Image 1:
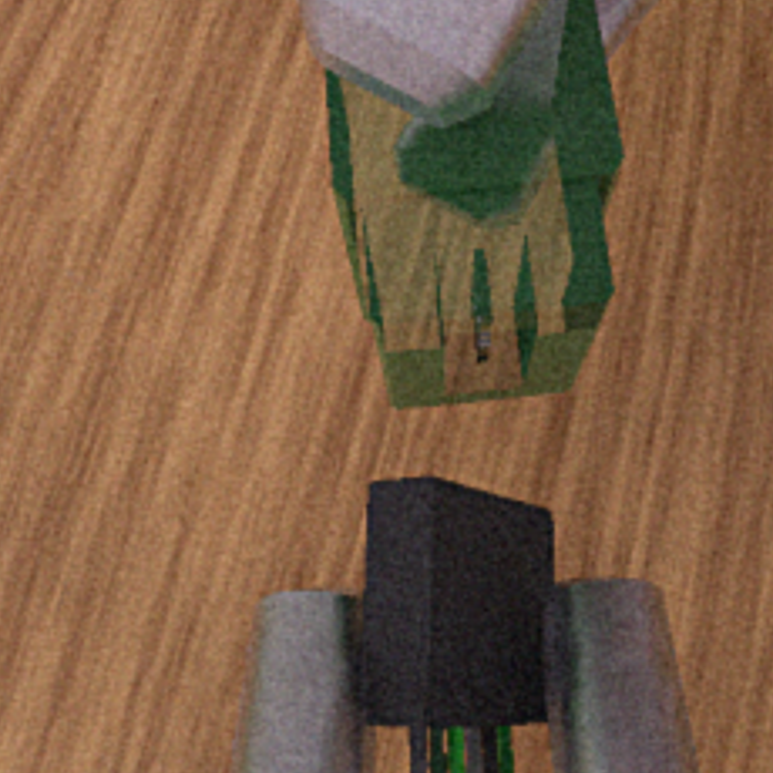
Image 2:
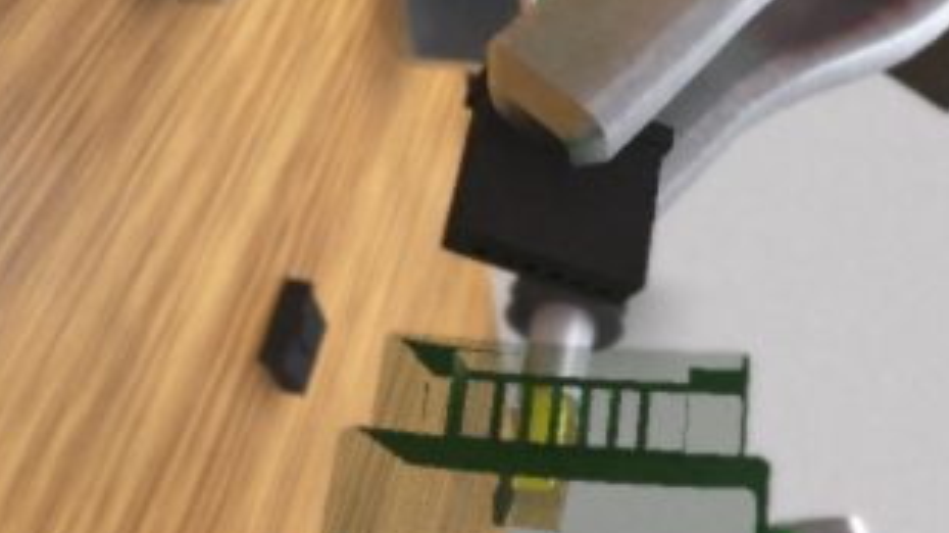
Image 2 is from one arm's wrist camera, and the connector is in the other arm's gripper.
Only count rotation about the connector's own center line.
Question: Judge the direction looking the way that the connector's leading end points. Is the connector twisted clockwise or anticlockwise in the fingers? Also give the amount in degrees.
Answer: 31° anticlockwise

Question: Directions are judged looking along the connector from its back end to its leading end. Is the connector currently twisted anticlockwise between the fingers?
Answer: Yes

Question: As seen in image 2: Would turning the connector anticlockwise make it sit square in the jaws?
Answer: Yes
